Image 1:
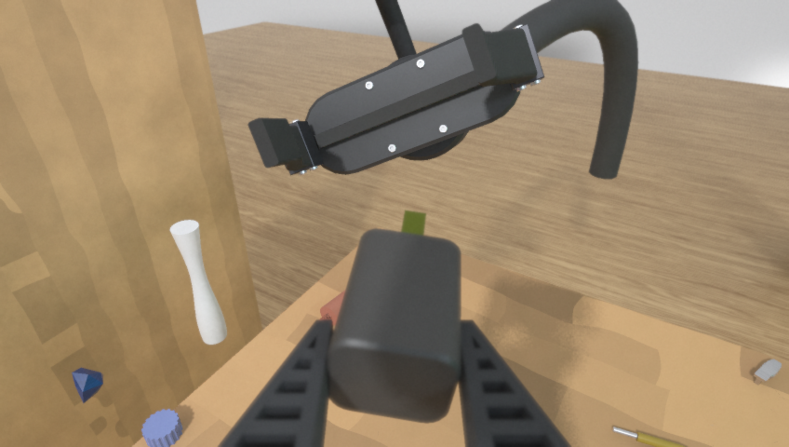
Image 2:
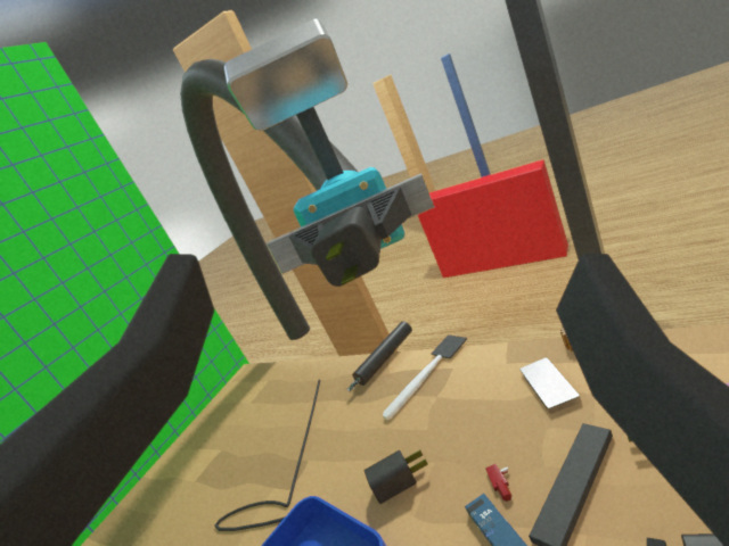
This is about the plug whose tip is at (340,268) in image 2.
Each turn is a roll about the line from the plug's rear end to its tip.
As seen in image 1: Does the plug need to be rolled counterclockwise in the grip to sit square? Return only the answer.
yes
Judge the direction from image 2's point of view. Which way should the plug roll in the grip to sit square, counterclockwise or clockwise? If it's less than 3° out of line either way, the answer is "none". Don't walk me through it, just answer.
clockwise
